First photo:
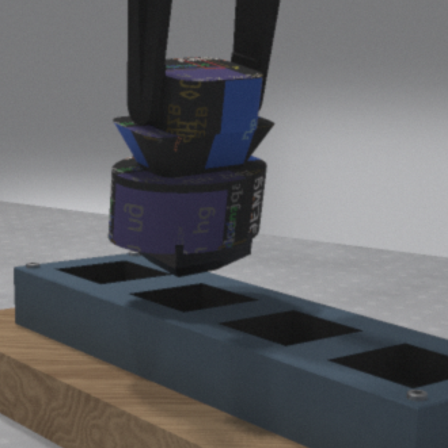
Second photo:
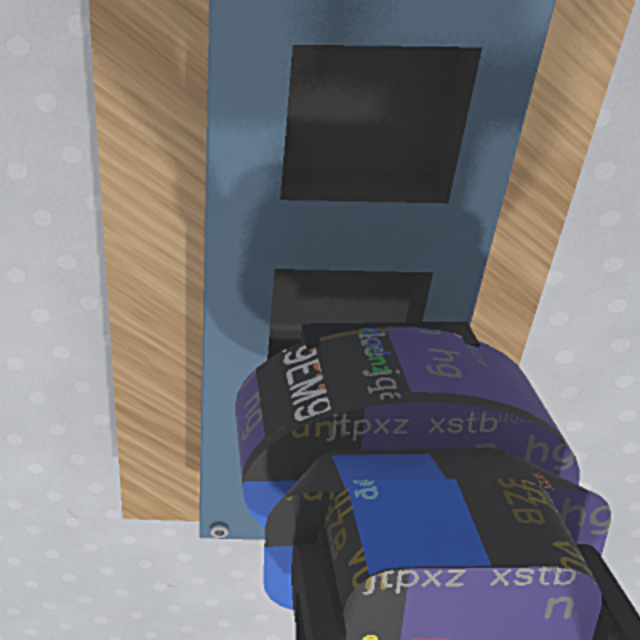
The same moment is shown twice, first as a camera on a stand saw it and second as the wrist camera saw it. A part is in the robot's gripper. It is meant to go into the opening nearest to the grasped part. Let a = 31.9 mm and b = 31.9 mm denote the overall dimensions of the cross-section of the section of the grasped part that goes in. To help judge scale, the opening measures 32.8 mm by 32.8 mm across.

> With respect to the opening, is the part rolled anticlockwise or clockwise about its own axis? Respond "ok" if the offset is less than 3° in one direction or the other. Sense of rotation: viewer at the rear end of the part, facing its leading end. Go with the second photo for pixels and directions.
ok

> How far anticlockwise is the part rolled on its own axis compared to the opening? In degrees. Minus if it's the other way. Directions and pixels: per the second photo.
1

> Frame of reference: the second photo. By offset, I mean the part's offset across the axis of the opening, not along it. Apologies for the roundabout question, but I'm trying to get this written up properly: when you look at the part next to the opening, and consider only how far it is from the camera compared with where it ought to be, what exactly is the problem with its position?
It's too far from the camera

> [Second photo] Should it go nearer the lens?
Yes

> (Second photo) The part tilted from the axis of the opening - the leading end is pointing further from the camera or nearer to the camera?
Further

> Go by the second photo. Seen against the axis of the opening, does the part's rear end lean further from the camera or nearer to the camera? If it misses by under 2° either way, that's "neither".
Nearer
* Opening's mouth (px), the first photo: [193, 296]
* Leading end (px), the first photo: [182, 265]
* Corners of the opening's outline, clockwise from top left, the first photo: [127, 293], [201, 282], [260, 300], [183, 312]
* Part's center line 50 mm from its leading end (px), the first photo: [195, 119]
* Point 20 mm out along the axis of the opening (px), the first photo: [194, 239]
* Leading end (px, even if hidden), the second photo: [370, 369]
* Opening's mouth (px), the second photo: [344, 329]
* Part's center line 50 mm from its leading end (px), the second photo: [434, 555]
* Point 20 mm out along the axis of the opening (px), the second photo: [356, 397]
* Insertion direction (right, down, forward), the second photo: [0.04, -0.59, 0.81]
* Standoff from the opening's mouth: 11.2 mm
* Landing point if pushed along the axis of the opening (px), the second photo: [363, 332]
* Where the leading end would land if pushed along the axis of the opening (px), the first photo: [182, 297]
